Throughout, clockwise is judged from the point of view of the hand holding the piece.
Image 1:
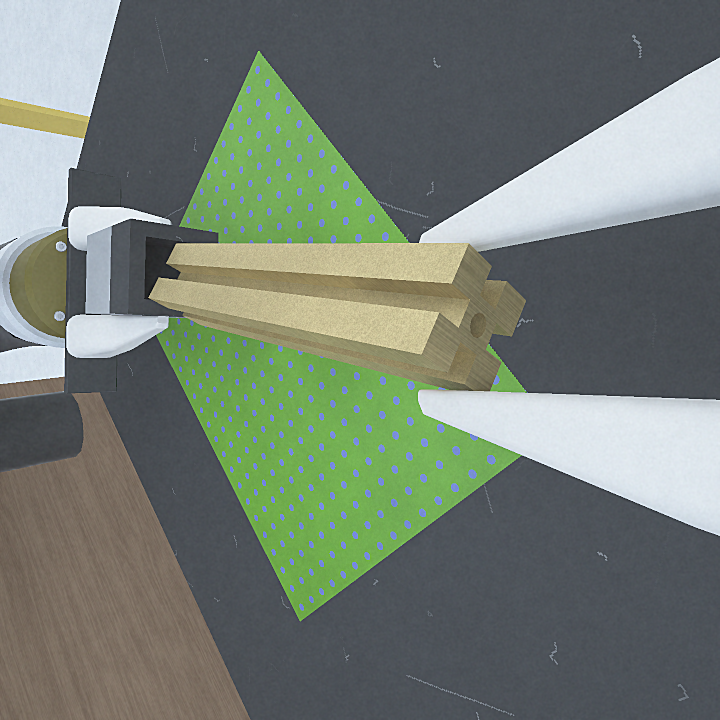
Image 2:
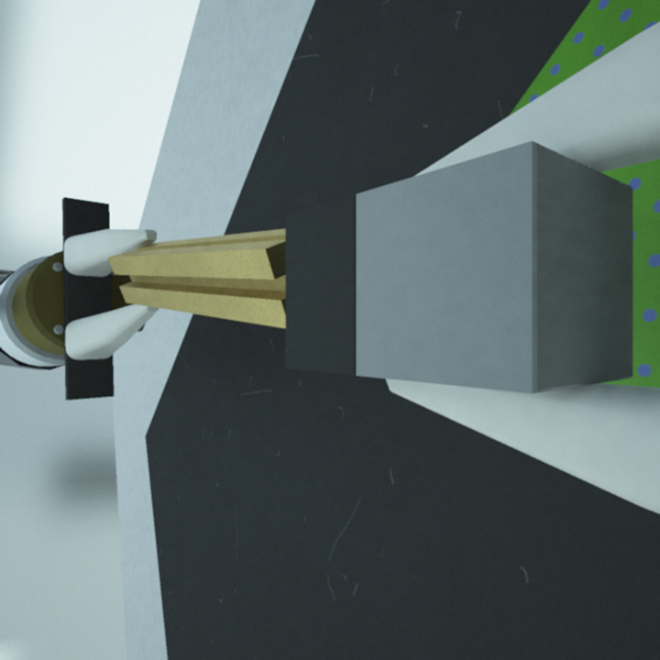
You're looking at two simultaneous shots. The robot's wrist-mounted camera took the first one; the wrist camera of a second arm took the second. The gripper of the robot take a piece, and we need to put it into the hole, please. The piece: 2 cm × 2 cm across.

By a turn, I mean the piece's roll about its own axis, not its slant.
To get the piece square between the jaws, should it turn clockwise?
No
